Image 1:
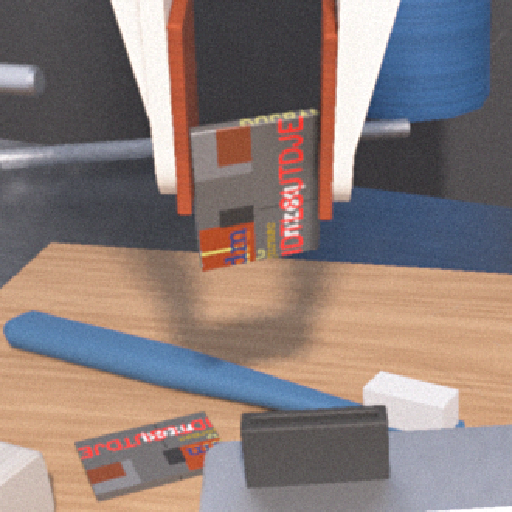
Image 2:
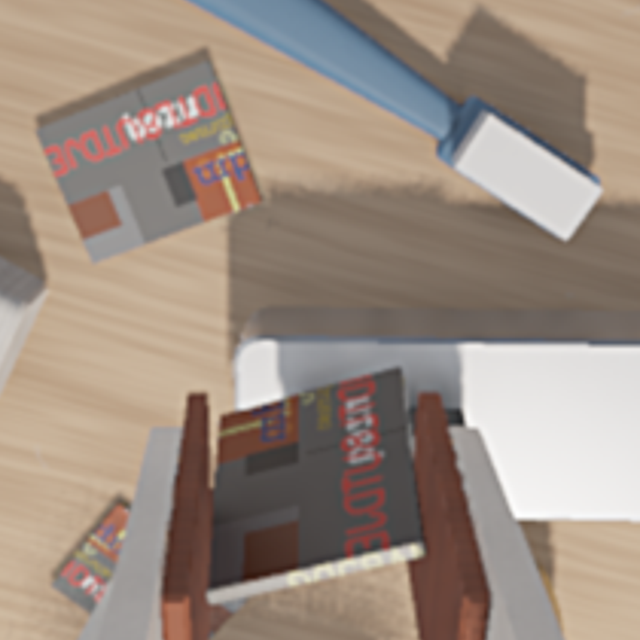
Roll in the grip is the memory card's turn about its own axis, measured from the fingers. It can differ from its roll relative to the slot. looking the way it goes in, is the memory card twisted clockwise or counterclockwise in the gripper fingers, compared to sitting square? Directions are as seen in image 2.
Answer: counterclockwise

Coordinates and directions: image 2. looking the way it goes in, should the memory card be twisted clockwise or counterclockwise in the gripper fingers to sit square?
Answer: clockwise

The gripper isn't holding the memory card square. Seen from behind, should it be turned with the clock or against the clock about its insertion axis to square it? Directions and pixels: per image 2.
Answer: It should be turned with the clock.

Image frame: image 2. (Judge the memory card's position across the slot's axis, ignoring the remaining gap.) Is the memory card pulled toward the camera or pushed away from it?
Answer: pulled

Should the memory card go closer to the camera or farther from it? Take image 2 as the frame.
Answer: Farther

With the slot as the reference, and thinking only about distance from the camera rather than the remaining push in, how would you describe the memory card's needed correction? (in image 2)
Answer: Further from the camera

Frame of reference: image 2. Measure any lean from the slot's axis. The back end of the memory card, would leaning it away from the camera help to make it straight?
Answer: No

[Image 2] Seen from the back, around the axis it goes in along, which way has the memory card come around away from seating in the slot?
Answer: Counterclockwise

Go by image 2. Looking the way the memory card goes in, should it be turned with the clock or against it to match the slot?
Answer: With it

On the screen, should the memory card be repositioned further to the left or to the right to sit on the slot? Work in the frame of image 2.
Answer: It should be repositioned further to the right.

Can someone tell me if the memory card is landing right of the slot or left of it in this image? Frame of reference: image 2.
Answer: It's landing left of it.

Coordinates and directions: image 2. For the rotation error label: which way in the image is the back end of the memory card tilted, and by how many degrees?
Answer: Right, 4°
